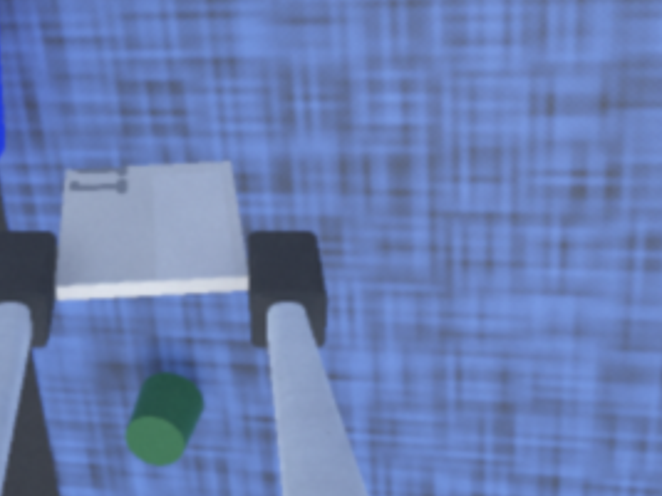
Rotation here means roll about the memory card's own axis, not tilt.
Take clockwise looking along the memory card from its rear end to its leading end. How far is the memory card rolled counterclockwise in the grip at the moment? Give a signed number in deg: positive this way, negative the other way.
+2.0
